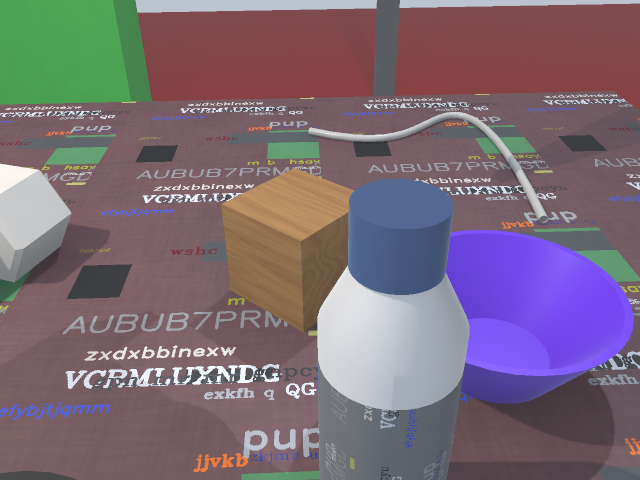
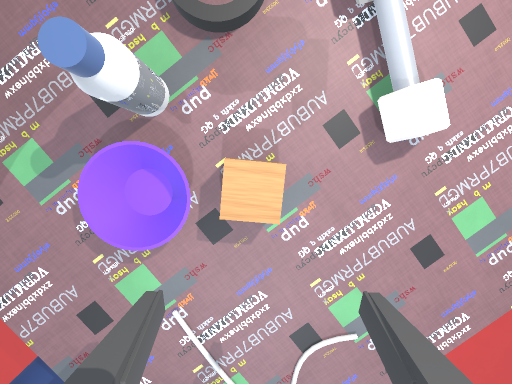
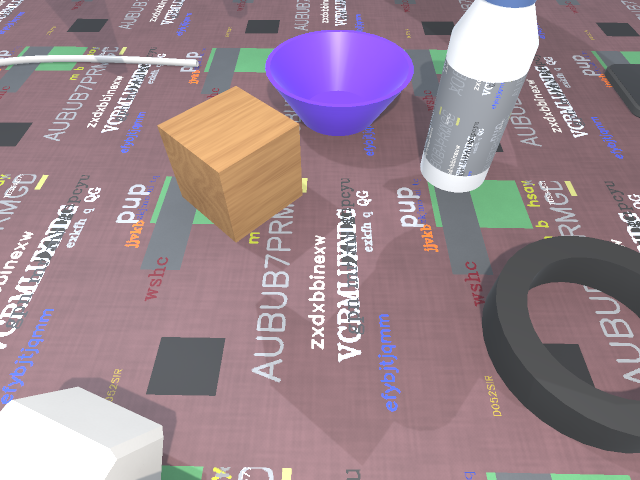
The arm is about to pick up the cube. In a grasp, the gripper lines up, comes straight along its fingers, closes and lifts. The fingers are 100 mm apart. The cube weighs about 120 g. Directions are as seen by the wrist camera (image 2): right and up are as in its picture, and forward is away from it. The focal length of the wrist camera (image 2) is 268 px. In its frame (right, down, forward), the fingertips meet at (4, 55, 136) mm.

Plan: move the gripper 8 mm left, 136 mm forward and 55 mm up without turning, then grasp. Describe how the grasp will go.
It's held firmly, and lifts cleanly.

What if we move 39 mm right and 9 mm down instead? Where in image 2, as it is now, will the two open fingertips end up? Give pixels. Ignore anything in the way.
(242, 317) and (436, 317)

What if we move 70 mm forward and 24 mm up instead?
(196, 231) and (326, 233)

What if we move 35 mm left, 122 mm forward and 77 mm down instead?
(171, 329) and (275, 329)

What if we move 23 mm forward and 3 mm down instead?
(177, 290) and (345, 291)
